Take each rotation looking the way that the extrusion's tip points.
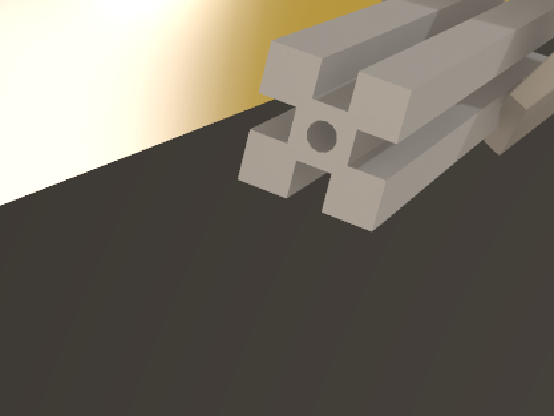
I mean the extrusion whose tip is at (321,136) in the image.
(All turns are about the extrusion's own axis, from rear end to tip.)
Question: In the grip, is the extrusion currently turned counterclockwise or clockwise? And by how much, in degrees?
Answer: 23° clockwise
